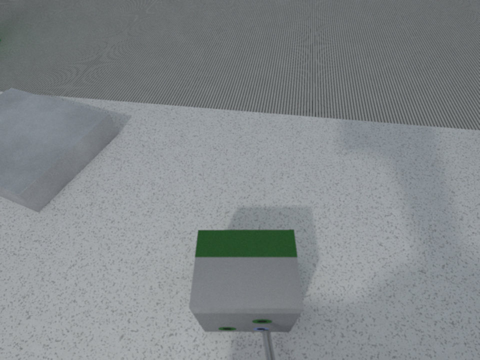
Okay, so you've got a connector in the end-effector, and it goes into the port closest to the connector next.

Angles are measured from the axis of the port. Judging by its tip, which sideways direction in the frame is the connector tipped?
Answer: Left
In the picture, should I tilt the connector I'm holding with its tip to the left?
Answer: No
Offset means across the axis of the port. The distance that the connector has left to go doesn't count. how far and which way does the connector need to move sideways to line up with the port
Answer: 1.5 mm left
